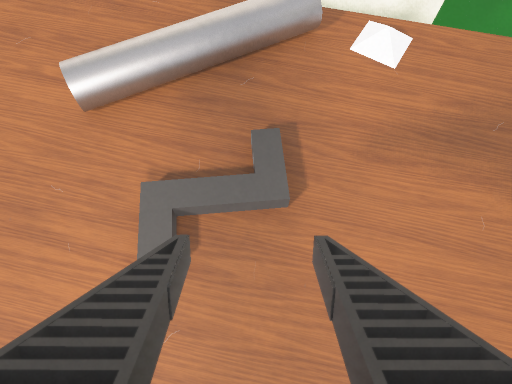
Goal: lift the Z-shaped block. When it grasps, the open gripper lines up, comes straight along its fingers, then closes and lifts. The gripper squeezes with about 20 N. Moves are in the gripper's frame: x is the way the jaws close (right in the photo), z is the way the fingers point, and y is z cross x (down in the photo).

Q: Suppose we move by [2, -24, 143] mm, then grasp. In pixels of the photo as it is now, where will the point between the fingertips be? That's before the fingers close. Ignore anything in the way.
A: [255, 124]

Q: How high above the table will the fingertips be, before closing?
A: 21 mm

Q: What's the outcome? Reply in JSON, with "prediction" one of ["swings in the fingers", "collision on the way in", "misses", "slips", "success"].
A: {"prediction": "misses"}
